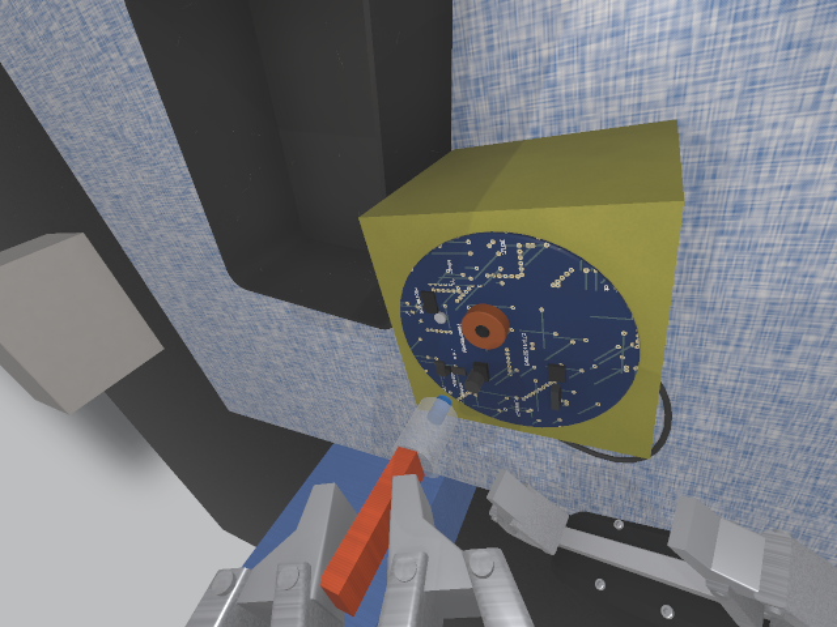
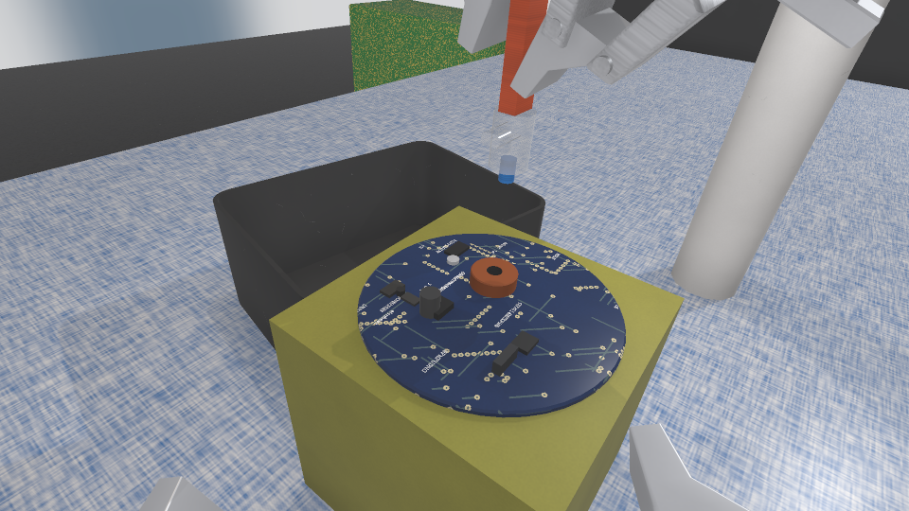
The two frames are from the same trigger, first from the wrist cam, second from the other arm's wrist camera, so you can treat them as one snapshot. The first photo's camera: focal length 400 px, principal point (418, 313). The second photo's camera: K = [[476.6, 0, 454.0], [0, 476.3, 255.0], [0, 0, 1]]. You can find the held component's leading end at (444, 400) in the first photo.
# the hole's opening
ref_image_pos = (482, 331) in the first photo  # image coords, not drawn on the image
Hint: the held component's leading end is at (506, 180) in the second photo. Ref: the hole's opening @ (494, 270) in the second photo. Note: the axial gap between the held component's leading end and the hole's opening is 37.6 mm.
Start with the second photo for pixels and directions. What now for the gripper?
It's lined up and straight, so slide it straight in.
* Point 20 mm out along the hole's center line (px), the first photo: (464, 365)
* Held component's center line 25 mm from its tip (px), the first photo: (409, 464)
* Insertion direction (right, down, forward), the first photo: [0.44, -0.56, 0.71]
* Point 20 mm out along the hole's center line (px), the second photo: (500, 225)
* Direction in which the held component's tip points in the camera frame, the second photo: [-0.06, 0.82, 0.57]
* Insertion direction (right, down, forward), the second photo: [-0.06, 0.82, 0.57]
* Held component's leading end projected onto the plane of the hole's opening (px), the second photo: (494, 270)
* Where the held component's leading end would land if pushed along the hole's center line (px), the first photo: (482, 331)

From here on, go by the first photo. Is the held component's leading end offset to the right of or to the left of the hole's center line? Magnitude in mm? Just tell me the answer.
0.1 mm right

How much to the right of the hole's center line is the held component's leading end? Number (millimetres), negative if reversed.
0.1
